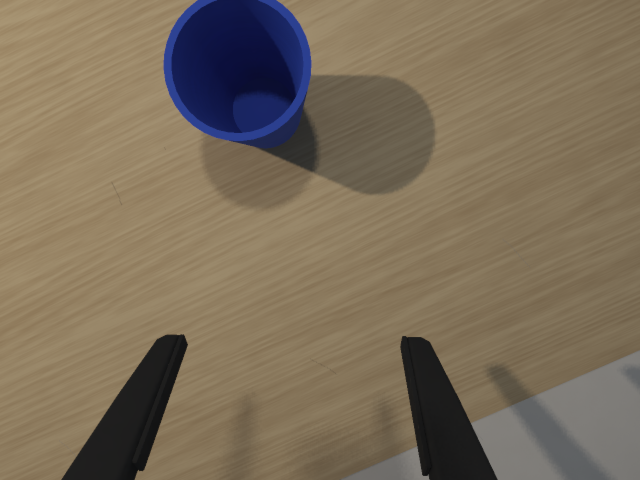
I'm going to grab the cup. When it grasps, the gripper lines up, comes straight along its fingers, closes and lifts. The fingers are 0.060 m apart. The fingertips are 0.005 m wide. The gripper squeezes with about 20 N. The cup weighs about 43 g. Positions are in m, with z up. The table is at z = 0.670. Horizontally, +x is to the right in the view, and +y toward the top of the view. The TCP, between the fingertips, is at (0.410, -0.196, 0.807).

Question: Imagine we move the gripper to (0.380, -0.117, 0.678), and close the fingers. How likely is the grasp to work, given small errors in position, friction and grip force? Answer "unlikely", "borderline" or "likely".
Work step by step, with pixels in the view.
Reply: Open fingertips: (213, 144) and (311, 144)
Their height above the table: 0.008 m
Way in: clear.
The fingers overlap it by 0.007 m from their tips.
They only catch its edge, so the first finger pushes it aside.
Answer: unlikely

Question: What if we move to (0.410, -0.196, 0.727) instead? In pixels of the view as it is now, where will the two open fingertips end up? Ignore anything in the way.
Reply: (247, 287) and (370, 287)

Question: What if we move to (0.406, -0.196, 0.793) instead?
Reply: (189, 325) and (379, 326)
